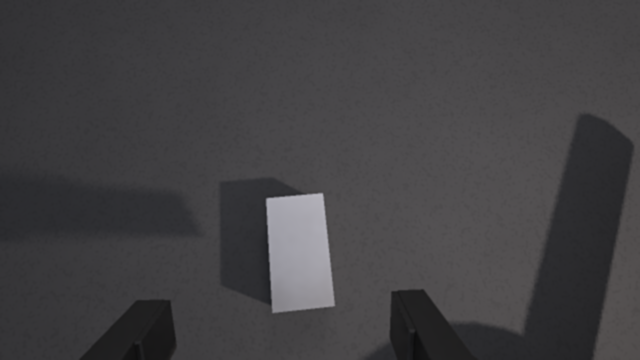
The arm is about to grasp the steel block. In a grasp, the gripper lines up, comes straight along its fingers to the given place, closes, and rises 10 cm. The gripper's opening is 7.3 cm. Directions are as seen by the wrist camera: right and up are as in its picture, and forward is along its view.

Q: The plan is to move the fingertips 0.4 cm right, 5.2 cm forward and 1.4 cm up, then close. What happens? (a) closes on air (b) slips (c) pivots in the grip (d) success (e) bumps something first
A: a

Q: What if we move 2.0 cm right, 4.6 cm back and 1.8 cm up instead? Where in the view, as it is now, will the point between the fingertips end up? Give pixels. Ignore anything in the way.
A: [360, 326]

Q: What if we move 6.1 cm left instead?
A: [104, 318]

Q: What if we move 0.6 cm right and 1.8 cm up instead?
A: [302, 266]
